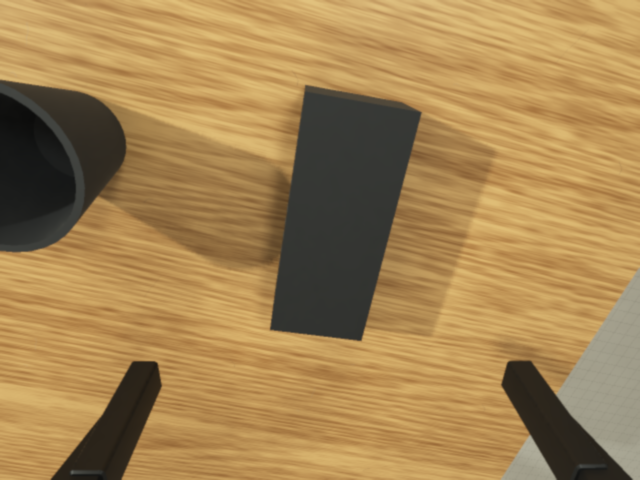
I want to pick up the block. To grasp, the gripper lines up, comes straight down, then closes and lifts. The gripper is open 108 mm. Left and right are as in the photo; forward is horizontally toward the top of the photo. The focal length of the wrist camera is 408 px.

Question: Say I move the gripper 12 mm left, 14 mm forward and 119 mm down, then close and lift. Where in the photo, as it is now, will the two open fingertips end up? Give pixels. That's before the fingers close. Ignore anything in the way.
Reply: [204, 204] and [395, 206]

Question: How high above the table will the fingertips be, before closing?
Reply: 23 mm

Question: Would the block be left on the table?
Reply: No
